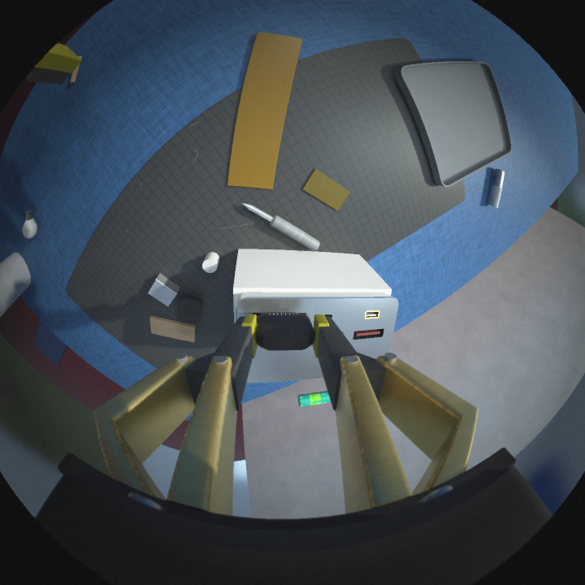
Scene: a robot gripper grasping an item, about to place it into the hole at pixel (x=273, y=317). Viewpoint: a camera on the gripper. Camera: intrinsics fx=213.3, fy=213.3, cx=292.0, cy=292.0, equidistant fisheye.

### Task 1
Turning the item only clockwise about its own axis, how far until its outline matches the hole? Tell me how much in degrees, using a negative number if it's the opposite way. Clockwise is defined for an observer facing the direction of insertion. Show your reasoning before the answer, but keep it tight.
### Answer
Across its leading end, its midline runs from (260, 318) to (305, 317)
Matched to the hole, that would run from (260, 317) to (305, 318)
So it's rolled about 2° anticlockwise
Answer: 2
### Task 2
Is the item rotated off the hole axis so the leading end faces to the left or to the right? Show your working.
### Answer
Leading end at (283, 318)
30 mm back along its center line: (285, 338)
If it were straight, that would be at (292, 336)
The difference has a component of 6.9 px to the left
At about 1.87 px/mm, that's 6.9 / 1.87 = 3.7 mm
Its rear end leans asin(3.7 / 30) = 7° that way, so its leading end points to the right
Answer: right
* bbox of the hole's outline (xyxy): [252, 312, 295, 323]
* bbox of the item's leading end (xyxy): [260, 312, 306, 323]
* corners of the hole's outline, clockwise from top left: (252, 312), (295, 312), (294, 322), (252, 323)
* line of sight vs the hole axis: 21 deg
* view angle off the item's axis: 22 deg
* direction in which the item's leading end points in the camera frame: [-0.08, -0.26, 0.96]
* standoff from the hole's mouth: 11.0 mm
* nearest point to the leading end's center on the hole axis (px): (275, 323)
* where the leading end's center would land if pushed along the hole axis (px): (281, 312)
